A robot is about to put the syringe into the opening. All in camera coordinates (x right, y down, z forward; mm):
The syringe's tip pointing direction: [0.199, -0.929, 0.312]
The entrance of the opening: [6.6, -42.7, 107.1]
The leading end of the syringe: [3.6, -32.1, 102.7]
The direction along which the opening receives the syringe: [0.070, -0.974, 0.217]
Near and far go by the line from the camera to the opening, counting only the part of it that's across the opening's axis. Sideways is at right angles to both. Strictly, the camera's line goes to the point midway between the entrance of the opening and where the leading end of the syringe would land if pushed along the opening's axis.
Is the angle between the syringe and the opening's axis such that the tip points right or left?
right
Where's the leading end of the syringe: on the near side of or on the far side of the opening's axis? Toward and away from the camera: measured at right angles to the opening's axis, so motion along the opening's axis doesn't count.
near side
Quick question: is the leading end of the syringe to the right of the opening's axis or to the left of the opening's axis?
left
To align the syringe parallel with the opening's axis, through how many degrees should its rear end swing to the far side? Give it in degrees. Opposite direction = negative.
6
